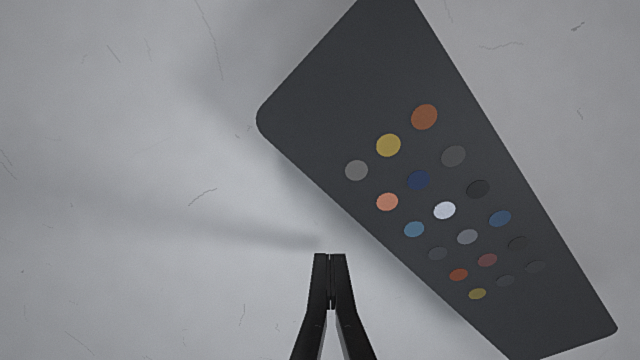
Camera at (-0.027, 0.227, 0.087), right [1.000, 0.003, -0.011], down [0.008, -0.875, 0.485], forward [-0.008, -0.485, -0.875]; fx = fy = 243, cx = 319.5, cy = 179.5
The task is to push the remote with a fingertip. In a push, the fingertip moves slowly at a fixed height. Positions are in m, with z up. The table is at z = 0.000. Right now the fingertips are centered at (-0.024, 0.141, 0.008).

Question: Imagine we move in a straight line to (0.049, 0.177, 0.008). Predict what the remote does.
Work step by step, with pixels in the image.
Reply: The push goes from (329, 260) to (520, 197).
In the image, it goes mostly right.
The center of mass is at (468, 236).
The push's line passes above the center of mass.
Pushing right, above the center of mass, turns it clockwise.
Answer: It slides, and turns clockwise by about 25° (seen from above).

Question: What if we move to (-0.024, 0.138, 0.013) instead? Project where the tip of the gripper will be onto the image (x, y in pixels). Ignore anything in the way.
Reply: (329, 275)

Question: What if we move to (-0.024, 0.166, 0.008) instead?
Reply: (331, 218)

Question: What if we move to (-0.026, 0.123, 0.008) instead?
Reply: (323, 286)
